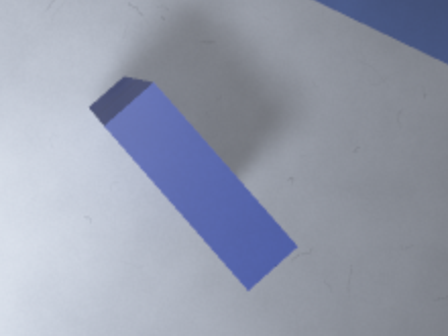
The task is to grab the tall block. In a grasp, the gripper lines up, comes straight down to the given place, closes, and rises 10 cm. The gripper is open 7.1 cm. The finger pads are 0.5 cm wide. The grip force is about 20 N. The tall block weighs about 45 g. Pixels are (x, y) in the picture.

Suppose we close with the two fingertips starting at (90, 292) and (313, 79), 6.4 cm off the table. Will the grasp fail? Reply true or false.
false
